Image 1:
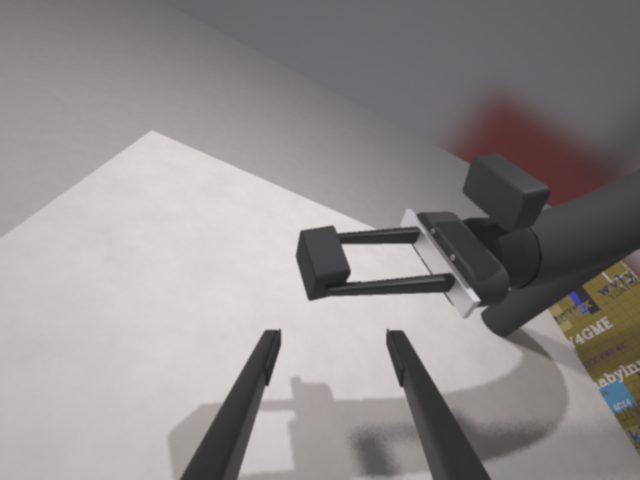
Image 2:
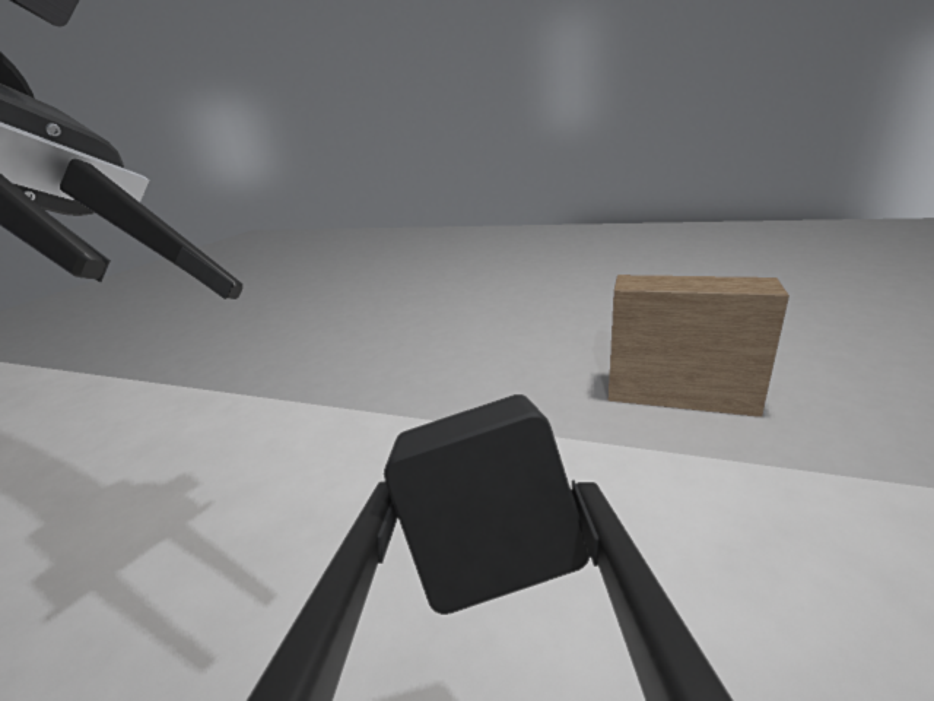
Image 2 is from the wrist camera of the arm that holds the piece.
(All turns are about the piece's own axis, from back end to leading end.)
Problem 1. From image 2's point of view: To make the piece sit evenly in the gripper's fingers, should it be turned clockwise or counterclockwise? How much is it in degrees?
Clockwise, 17°
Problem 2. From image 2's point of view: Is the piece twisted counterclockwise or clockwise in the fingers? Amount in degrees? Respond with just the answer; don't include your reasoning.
Counterclockwise, 17°
